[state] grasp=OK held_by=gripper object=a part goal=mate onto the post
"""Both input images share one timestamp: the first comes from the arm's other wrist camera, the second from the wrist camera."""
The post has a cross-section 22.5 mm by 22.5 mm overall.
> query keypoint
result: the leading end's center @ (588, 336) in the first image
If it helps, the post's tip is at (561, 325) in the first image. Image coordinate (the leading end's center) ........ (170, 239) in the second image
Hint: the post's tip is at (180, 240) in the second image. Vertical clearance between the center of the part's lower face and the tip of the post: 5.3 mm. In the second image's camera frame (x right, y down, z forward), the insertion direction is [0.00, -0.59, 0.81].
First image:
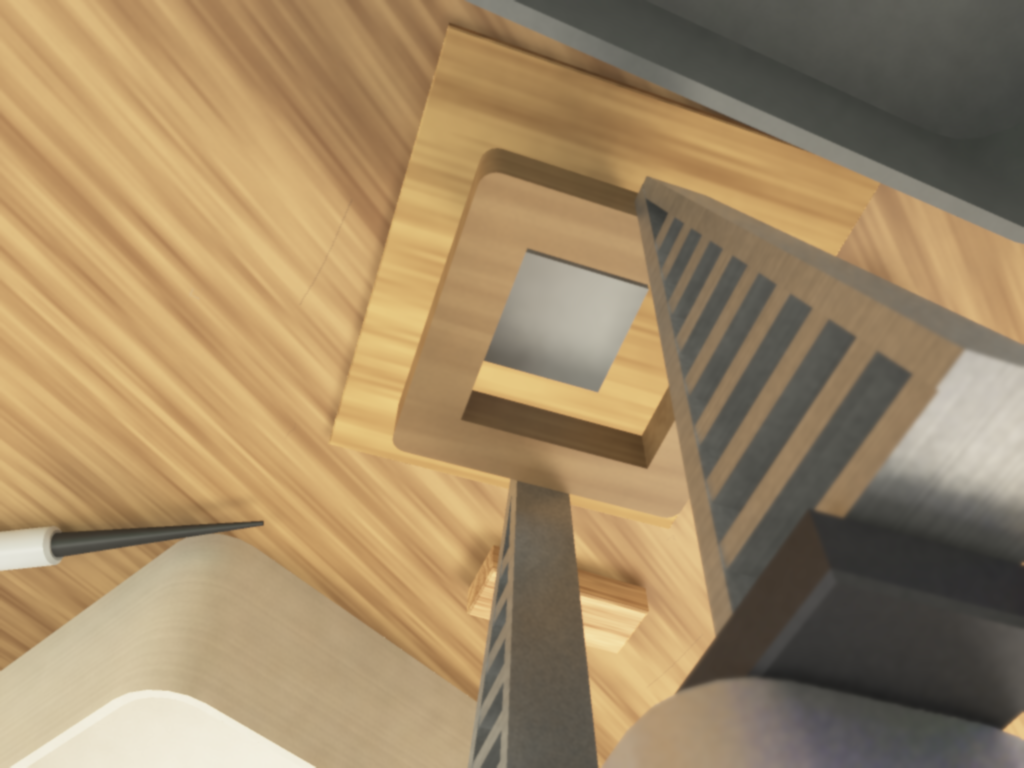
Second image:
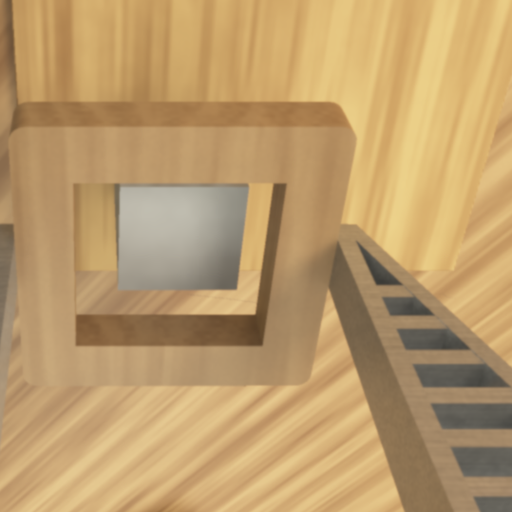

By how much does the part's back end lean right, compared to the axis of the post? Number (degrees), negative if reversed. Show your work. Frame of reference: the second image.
Leading end at (170, 239)
10 mm back along its center line: (174, 273)
If it were straight, that would be at (174, 273)
The difference has a component of 0.0 px right
At about 6.08 px/mm, that's 0.0 / 6.08 = 0.0 mm
Its back end leans asin(0.0 / 10) = 0° that way
Final answer: 0

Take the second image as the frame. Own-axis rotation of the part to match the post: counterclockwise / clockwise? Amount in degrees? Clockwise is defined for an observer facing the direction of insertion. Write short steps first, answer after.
Across its leading end, its midline runs from (20, 239) to (320, 239)
Matched to the post, that would run from (20, 239) to (320, 239)
So it's rolled about 0°
Final answer: 0 degrees

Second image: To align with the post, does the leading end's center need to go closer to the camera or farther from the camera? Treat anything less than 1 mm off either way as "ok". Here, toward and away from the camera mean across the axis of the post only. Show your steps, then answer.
The second image: leading end at (170, 239), post at (180, 240)
The first image: leading end at (588, 336), post at (561, 325)
Let g be the gap along the axis, d the offset away from the second image's camera, and s the offset to the right in the second image
s ≈ -1.8 mm
In the second image it looks -0.4 mm out along the axis: 0.56 g + 0.83 d + 0.01 s = -0.4
In the first image it looks 2.2 mm out along the axis: 0.54 g - 0.21 d + 0.82 s = 2.2
Solving: g = 5.3 mm, d = -4.0 mm
Final answer: Farther
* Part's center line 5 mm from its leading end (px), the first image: (590, 353)
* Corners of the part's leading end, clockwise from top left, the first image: (485, 142), (809, 247), (668, 486), (394, 414)
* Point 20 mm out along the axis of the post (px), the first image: (566, 395)
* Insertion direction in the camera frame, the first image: [0.00, -0.59, 0.81]
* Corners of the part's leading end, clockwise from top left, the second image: (11, 100), (346, 100), (299, 353), (26, 353)
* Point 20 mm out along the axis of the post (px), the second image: (190, 309)
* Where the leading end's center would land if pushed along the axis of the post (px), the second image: (168, 223)
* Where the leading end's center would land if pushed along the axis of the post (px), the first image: (586, 319)
